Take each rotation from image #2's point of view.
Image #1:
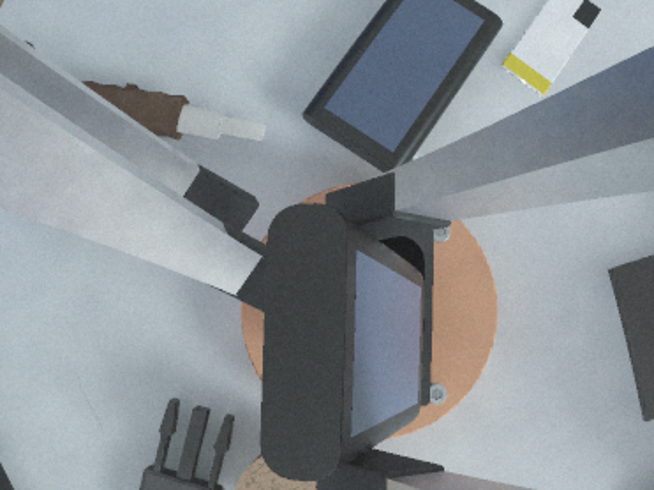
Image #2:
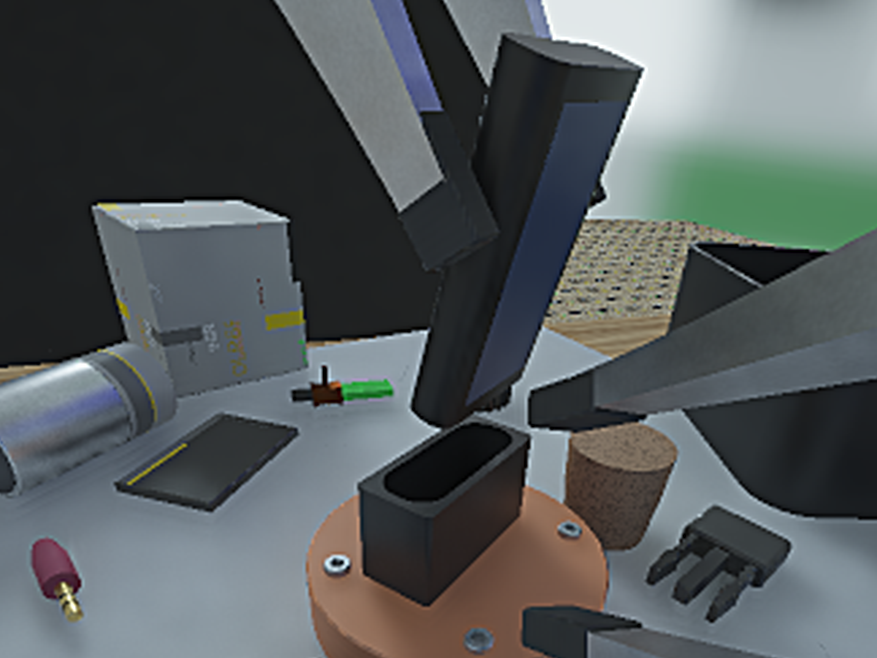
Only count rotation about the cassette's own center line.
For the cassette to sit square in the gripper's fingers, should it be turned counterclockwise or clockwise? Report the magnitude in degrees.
0 deg
